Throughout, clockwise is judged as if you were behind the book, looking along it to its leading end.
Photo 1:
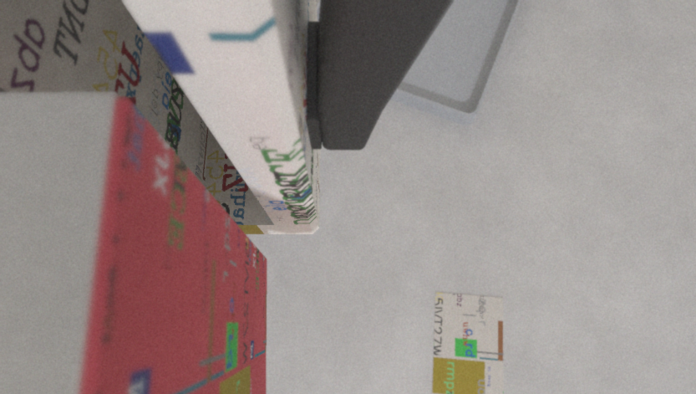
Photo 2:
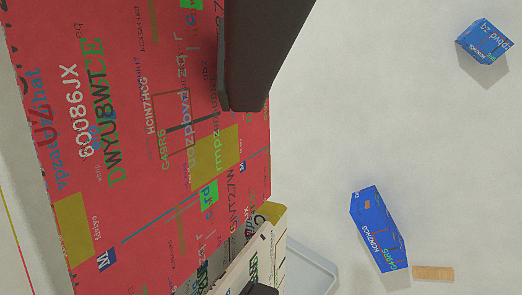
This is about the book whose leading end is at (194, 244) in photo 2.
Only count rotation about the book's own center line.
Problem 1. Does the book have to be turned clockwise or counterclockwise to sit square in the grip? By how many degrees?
Counterclockwise, 28°
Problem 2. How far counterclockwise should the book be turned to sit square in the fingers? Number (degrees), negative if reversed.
28
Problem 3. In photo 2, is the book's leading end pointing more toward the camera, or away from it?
Away
